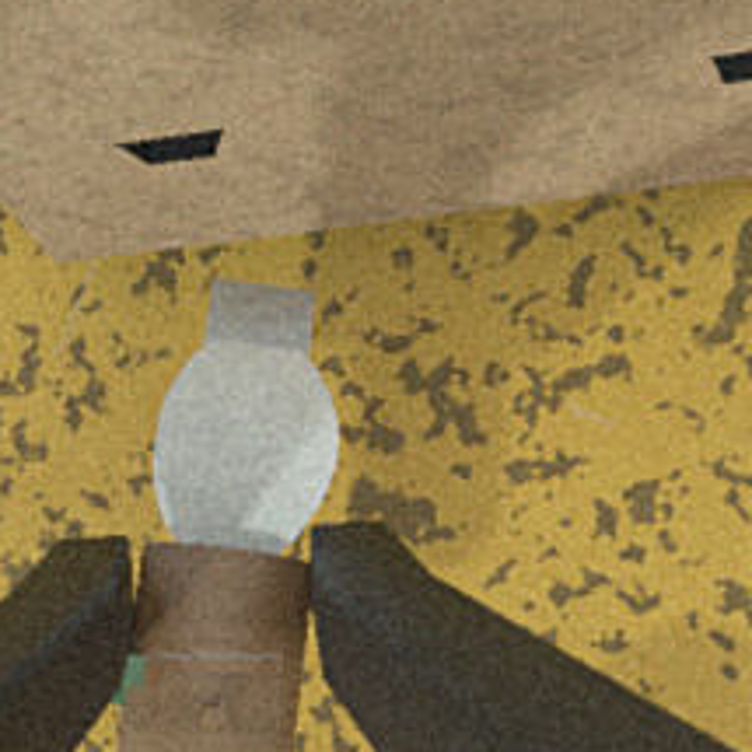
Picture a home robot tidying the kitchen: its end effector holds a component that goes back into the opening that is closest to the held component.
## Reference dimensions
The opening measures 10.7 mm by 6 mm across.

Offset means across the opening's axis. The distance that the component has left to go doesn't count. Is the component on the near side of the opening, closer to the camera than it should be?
No
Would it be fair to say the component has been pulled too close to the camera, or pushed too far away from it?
pushed
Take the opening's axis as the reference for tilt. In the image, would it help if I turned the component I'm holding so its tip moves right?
No
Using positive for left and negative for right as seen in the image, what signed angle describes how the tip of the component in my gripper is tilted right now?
-9.2°
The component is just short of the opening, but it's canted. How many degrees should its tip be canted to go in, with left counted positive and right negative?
+9.2°
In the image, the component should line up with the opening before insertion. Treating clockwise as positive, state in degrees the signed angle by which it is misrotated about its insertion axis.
+14.3°
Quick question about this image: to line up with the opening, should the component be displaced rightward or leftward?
It should be displaced leftward.
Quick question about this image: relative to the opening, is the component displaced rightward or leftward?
It's displaced rightward.
